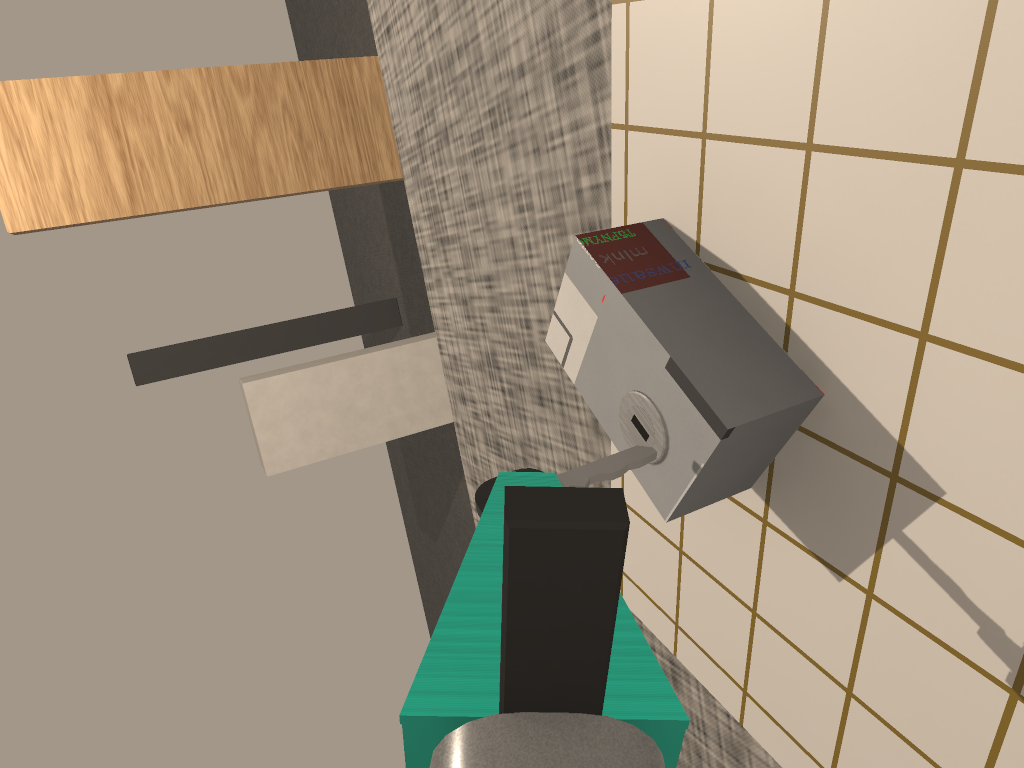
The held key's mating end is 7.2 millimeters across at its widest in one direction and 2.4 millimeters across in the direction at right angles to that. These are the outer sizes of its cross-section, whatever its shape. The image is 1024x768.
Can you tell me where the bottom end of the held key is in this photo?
(654, 453)
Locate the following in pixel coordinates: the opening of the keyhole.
(640, 428)
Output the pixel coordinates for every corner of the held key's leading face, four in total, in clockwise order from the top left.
(652, 447), (657, 451), (656, 459), (651, 454)
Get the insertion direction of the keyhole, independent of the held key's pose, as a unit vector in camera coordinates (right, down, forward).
[0.89, -0.25, 0.39]
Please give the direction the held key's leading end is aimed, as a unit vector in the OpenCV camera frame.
[0.90, -0.28, 0.32]
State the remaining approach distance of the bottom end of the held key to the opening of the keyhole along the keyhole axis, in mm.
6.2 mm
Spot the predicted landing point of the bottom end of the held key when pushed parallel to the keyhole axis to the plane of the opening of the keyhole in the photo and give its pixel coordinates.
(673, 446)
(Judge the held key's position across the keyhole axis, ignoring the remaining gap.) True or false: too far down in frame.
True
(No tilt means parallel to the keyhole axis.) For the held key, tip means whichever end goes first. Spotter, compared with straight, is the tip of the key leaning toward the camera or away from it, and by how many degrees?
Toward the camera, 5°
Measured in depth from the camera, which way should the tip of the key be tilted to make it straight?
Away from the camera
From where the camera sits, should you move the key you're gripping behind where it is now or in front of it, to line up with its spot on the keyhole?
Behind
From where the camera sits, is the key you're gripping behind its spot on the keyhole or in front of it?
In front
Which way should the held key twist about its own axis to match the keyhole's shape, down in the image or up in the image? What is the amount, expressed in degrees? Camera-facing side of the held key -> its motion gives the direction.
20° down
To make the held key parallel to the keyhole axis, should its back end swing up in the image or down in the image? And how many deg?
1° up
